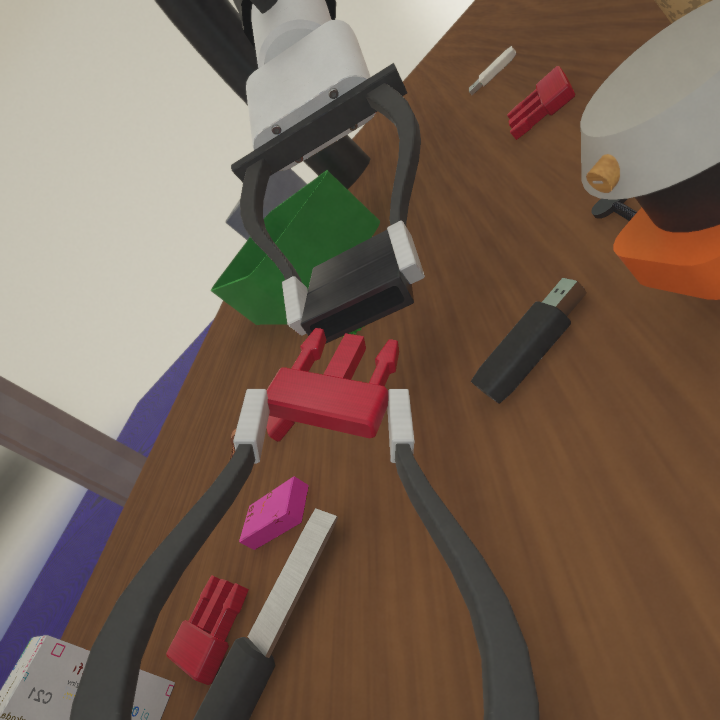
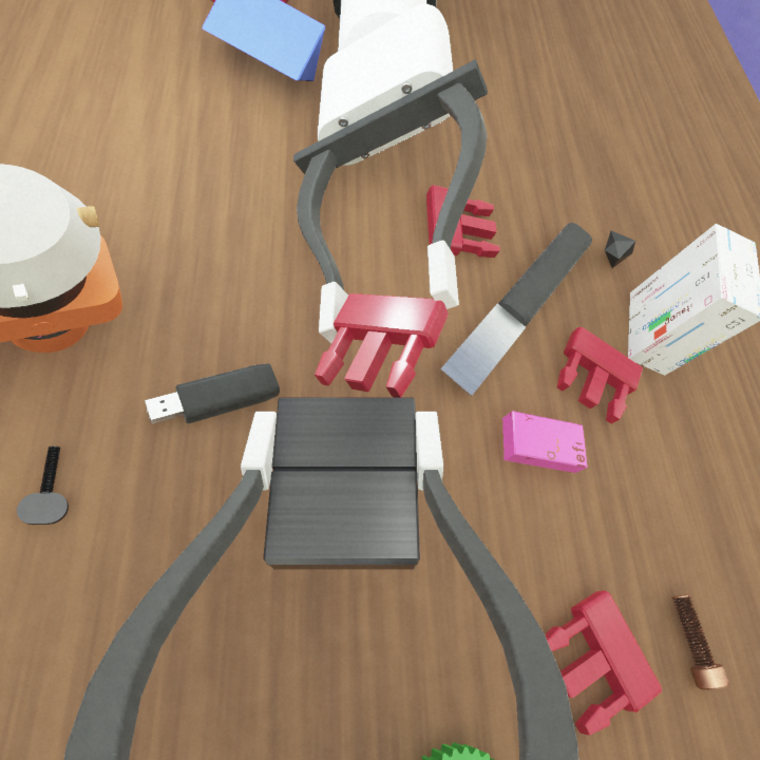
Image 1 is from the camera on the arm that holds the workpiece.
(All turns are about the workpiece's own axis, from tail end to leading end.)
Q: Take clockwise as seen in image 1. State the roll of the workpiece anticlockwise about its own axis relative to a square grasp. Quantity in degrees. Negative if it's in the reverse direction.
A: 9

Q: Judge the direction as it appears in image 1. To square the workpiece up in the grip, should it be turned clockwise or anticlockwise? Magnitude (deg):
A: clockwise, 9 degrees

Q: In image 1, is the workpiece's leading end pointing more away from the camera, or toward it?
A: away

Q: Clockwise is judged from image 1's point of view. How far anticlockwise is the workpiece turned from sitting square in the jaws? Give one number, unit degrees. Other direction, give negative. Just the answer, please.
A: 9

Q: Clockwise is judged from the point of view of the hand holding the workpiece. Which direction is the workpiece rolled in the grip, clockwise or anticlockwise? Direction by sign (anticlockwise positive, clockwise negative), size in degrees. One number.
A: 9
